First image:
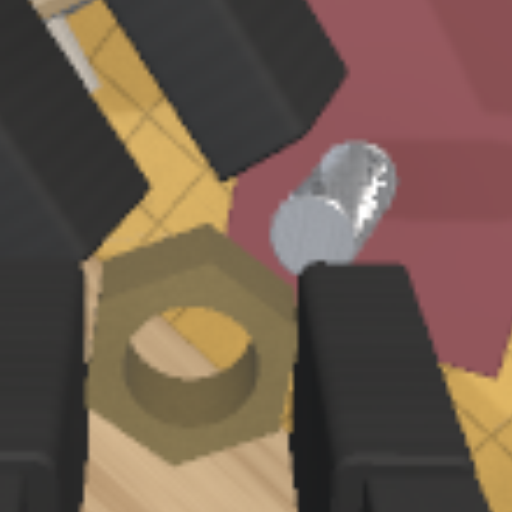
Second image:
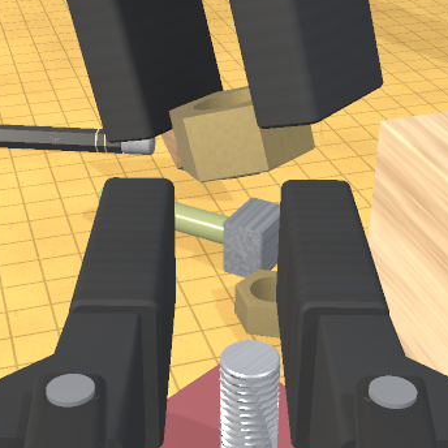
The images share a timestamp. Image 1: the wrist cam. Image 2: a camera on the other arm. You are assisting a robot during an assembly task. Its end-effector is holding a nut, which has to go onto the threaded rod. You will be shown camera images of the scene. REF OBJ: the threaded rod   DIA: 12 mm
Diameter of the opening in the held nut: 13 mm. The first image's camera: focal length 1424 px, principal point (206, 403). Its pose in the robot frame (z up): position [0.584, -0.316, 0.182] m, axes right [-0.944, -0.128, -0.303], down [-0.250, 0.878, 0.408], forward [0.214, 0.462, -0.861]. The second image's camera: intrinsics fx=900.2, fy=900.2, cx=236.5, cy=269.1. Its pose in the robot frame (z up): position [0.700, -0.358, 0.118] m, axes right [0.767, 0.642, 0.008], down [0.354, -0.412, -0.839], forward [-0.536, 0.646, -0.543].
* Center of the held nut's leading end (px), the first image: (190, 322)
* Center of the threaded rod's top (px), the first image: (312, 238)
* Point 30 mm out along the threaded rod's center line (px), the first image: (248, 321)
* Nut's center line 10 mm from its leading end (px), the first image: (191, 367)
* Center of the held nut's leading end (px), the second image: (248, 160)
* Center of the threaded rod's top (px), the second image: (250, 357)
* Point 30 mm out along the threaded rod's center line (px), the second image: (252, 221)
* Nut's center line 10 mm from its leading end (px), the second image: (233, 99)
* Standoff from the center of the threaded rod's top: 44.4 mm
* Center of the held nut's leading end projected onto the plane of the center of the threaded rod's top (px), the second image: (244, 375)
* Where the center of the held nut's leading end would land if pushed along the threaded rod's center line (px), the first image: (298, 198)
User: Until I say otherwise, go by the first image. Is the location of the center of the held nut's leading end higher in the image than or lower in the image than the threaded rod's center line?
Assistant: Higher
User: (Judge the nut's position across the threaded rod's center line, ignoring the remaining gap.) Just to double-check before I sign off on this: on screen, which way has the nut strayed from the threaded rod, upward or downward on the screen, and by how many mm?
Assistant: Upward, 5.3 mm
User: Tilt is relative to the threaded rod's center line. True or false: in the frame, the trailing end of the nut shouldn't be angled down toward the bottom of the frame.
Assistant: True
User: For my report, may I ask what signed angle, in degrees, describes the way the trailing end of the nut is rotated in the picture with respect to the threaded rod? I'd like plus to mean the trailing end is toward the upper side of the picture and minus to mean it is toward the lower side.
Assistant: -4°
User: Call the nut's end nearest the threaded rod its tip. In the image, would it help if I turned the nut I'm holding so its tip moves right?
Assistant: Yes
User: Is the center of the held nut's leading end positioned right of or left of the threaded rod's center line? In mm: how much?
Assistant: 2.0 mm left
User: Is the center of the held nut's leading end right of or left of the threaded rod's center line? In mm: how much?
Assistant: 2.0 mm left
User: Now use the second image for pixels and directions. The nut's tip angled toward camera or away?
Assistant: toward
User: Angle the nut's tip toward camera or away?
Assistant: away
